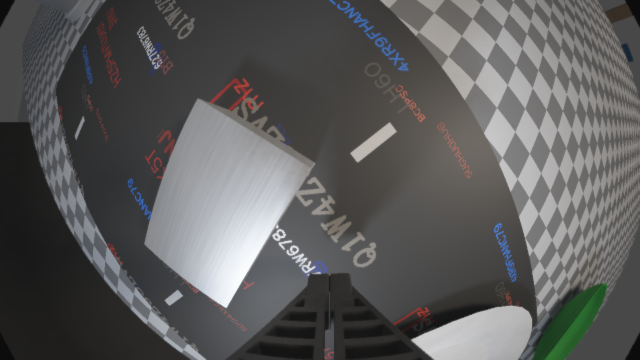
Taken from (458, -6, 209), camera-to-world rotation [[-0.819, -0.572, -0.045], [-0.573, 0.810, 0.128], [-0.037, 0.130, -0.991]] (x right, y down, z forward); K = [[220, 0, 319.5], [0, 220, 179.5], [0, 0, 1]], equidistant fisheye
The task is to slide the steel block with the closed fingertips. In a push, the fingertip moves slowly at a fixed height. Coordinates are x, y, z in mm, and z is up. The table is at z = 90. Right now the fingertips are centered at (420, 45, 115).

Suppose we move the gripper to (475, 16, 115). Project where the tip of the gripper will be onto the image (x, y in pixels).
(266, 170)

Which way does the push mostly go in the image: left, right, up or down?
up

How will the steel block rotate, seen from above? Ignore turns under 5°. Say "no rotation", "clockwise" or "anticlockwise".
anticlockwise

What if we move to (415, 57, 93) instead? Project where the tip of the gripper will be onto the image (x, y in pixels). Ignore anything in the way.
(325, 278)

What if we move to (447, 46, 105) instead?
(286, 246)

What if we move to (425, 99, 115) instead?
(270, 333)

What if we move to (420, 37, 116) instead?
(339, 272)

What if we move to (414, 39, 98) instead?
(346, 263)

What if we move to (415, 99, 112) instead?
(284, 336)
